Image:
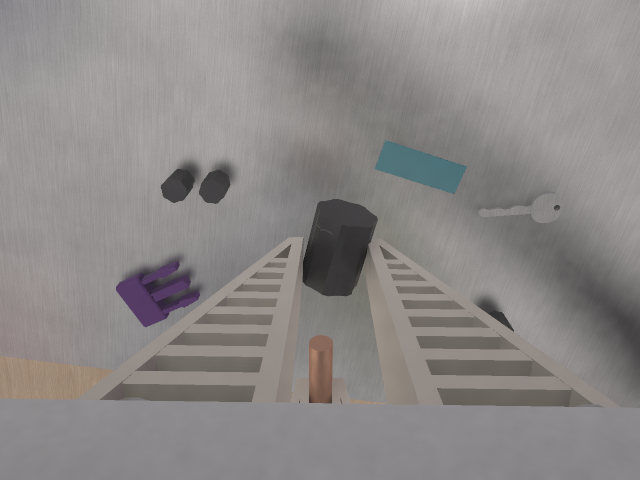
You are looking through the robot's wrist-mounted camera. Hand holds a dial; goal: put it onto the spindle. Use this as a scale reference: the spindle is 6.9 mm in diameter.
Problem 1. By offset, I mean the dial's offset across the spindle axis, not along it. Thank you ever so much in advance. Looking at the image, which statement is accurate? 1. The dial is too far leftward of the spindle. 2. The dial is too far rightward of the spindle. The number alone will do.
2
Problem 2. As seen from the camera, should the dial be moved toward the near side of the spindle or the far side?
far
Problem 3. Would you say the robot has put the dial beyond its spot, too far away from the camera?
No
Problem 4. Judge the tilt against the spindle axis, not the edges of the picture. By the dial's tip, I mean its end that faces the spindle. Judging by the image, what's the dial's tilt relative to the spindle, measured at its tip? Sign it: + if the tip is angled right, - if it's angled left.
-13°
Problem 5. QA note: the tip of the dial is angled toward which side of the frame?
Left
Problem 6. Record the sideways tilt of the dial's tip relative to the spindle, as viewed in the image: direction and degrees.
Left, 13°
